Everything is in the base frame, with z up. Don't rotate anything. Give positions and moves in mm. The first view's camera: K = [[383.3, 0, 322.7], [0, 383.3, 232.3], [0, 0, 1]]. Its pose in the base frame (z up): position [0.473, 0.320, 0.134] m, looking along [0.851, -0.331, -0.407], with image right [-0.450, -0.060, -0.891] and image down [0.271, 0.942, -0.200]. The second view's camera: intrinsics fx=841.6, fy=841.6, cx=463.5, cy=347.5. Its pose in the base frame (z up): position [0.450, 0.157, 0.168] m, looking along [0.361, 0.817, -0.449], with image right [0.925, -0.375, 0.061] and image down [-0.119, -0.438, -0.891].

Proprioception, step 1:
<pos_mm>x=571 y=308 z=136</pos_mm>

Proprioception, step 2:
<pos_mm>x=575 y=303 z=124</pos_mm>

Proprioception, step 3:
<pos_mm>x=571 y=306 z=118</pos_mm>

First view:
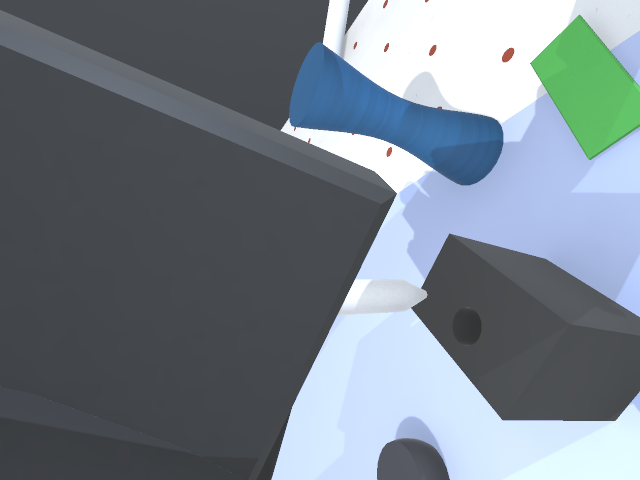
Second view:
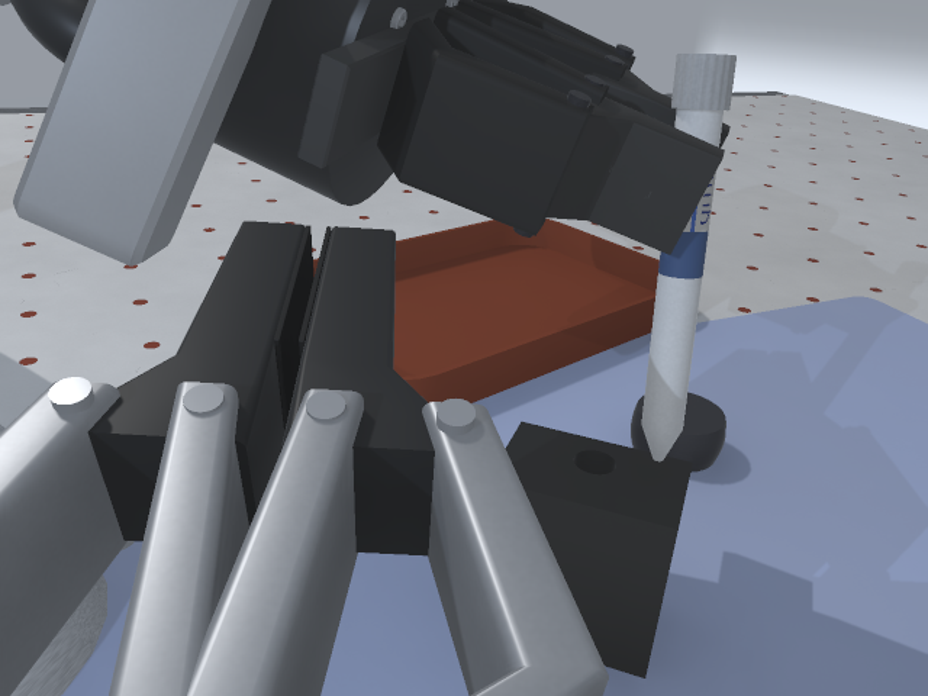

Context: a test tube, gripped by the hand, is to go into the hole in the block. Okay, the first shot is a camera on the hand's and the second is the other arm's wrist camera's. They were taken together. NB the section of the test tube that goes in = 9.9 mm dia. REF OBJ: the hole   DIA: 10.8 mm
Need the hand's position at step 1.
x=571 y=308 z=136
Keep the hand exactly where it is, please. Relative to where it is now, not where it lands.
x=0 y=0 z=0
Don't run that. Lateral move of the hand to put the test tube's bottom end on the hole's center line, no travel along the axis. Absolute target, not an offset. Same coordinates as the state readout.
x=560 y=316 z=118
